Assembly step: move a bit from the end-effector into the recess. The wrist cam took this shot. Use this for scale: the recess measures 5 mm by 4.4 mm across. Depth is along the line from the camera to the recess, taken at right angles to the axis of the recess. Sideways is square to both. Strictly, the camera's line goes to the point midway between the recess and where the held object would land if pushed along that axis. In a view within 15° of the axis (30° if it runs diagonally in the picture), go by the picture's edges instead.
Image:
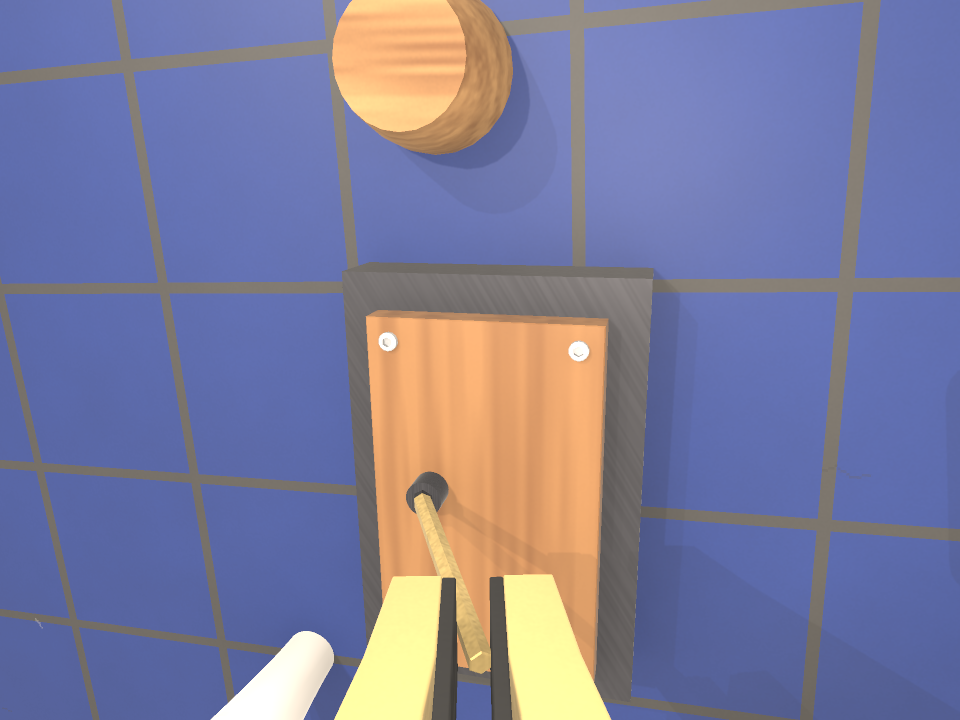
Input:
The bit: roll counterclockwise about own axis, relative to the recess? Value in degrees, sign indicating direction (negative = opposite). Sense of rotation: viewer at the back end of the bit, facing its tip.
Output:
-1
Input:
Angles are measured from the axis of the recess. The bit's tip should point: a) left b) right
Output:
b
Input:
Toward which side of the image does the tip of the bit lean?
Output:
Left
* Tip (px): (422, 501)
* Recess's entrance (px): (423, 499)
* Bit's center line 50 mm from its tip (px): (473, 642)
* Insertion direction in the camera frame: [0.24, -0.26, 0.93]
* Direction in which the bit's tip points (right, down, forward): [-0.25, -0.27, 0.93]
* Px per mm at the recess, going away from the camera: 3.7
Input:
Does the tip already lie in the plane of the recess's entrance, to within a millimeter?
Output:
Yes
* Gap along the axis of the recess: 1 mm
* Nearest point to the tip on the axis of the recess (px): (422, 501)
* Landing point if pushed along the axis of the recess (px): (423, 499)
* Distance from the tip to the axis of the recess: 0 mm
